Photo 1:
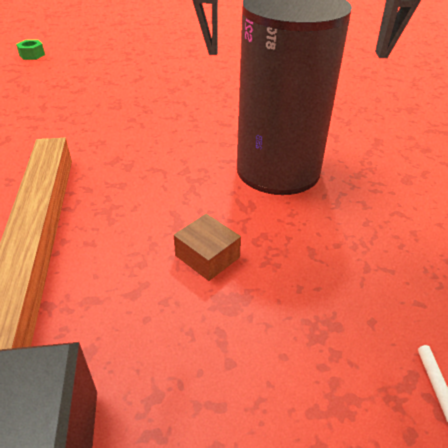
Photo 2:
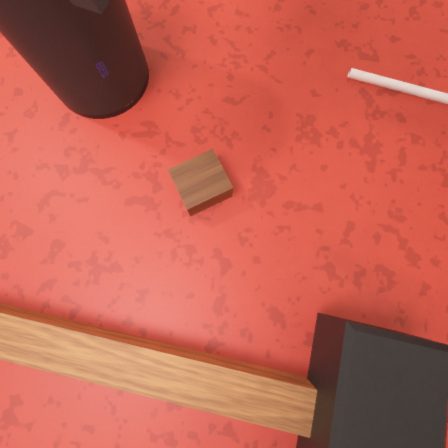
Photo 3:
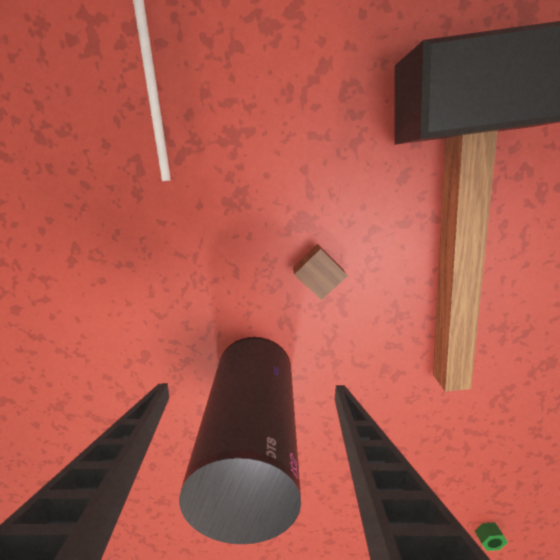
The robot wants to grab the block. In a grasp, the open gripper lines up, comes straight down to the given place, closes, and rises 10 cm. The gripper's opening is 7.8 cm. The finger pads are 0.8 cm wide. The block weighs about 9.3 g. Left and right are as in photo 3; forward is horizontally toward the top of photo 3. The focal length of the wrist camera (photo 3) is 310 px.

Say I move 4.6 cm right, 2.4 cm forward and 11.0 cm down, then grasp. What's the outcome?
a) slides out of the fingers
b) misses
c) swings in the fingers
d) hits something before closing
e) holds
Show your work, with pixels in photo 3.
Open fingertips: (270, 270) and (370, 271)
Their height above the table: 1.0 cm
Way in: clear.
The fingers overlap it by 0.9 cm from their tips.
Width at the pads: 4.0 cm
Once gripped, the pads press on it head-on.
Weight: about 9.3 g
Center of mass: (319, 271), 0.1 cm horizontally from the middle of where it's gripped
The pads can hold that.
Answer: e

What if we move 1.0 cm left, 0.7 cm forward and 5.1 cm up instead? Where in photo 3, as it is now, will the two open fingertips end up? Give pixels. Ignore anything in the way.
(79, 482) and (334, 483)

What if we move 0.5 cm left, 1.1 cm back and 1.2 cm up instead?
(152, 429) and (327, 430)
